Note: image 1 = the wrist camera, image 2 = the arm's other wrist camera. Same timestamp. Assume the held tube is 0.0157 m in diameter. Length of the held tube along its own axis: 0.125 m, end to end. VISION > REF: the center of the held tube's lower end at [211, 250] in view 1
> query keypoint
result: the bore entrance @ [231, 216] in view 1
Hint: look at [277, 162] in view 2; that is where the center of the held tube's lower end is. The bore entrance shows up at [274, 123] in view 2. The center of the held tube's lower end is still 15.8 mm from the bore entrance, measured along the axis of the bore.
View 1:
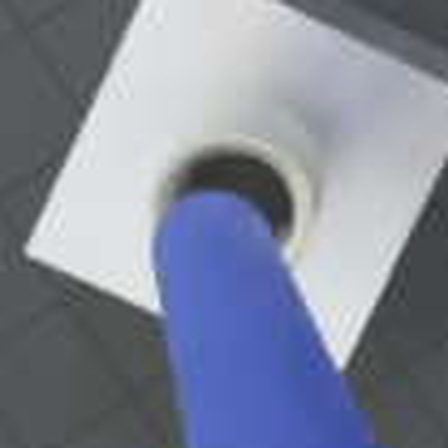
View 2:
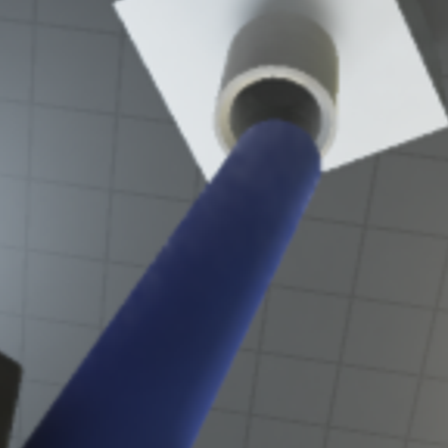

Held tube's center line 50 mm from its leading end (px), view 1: [253, 371]
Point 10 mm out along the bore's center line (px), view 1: [224, 233]
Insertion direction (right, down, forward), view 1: [-0.04, -0.16, 0.99]
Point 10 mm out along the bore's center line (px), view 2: [271, 147]
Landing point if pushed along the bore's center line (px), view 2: [281, 123]
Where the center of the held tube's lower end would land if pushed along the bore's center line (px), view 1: [224, 222]

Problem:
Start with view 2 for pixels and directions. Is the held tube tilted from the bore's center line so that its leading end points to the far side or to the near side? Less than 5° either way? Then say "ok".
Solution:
Far side

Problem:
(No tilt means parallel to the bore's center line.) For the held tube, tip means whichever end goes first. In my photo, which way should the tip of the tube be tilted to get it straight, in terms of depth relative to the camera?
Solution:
Toward the camera

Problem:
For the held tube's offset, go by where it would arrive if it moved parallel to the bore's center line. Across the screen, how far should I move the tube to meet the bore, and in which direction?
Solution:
1.3 mm to the left

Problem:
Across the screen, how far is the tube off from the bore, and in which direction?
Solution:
1.3 mm to the right

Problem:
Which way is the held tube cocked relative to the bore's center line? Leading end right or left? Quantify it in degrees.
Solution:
Right, 9°
